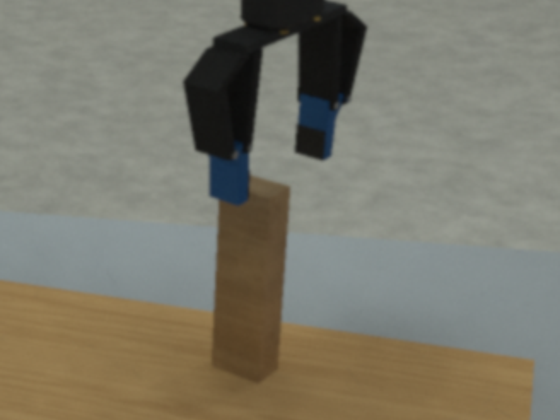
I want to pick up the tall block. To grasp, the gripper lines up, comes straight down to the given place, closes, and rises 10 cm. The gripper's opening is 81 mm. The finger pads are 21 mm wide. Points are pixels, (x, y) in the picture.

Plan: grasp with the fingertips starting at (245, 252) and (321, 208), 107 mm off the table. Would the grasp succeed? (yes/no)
yes
